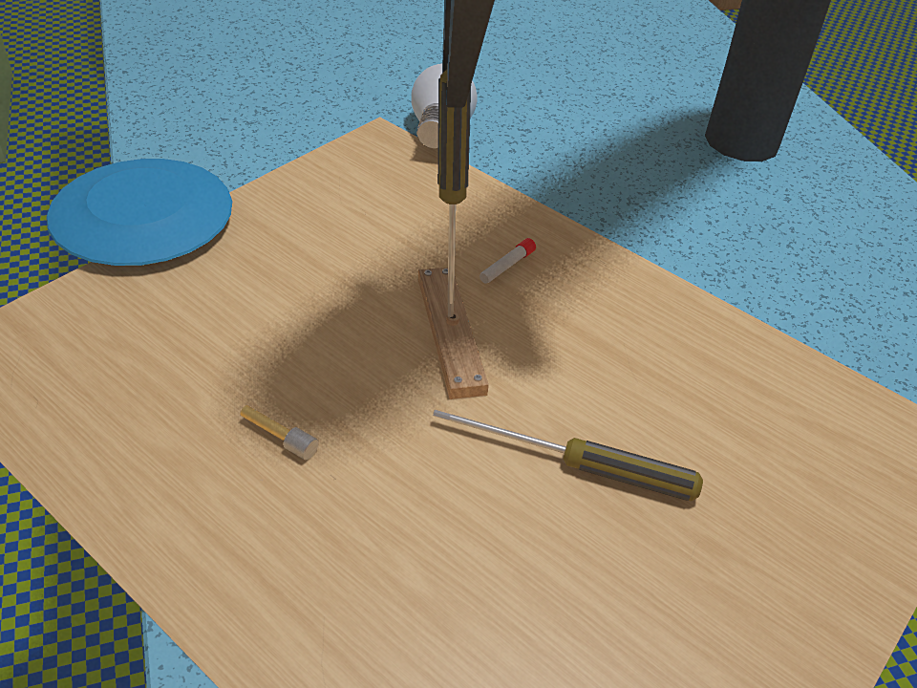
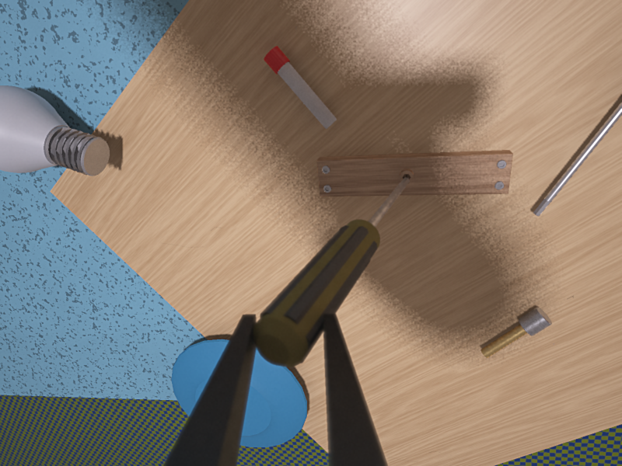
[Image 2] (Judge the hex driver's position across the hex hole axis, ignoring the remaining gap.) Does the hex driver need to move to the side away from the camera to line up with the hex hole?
No
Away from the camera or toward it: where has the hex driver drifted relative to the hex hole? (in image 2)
Away from it
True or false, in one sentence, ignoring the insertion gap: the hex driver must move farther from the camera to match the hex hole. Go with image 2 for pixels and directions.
False, it must not move farther from the camera.
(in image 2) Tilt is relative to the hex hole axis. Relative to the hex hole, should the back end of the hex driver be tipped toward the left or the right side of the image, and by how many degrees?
Toward the right side, 13 degrees
